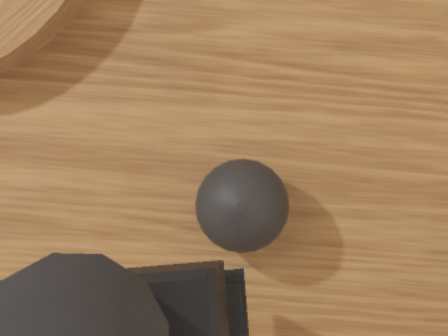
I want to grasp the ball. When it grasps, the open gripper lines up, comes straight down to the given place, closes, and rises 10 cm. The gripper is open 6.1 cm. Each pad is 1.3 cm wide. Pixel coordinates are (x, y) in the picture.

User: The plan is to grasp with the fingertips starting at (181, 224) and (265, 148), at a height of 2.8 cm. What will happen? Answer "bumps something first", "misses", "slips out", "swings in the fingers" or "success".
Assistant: success
